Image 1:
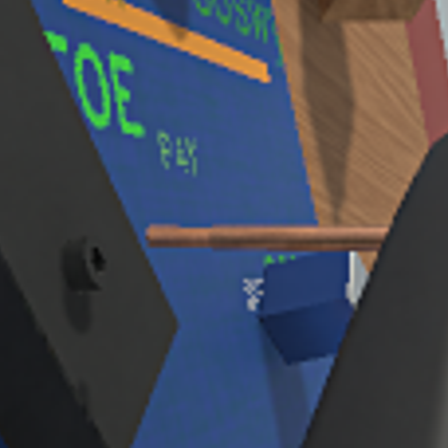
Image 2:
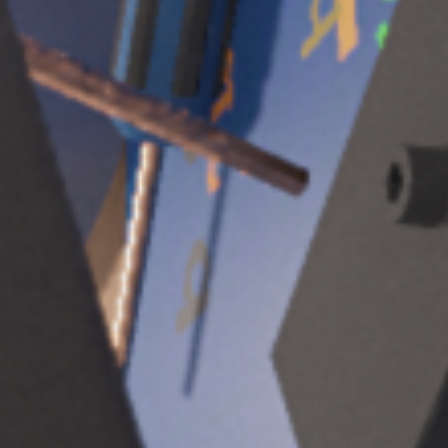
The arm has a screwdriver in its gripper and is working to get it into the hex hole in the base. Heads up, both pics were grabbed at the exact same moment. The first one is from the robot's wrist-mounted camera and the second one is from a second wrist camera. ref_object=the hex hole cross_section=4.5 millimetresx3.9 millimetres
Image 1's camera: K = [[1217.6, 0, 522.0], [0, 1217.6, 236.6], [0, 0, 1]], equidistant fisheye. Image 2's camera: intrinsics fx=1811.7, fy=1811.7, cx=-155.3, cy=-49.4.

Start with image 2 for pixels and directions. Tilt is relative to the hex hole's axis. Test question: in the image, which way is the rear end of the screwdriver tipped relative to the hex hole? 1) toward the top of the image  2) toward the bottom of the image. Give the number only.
1
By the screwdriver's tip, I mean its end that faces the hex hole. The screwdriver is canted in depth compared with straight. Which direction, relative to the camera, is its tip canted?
Away from the camera
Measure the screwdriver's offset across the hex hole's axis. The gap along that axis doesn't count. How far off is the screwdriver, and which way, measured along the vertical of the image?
1 mm toward the bottom
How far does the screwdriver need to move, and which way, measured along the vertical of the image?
1 mm toward the top
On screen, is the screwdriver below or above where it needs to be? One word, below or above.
below
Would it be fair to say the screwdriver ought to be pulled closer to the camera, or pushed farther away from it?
pulled
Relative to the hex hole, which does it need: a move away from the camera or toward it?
toward
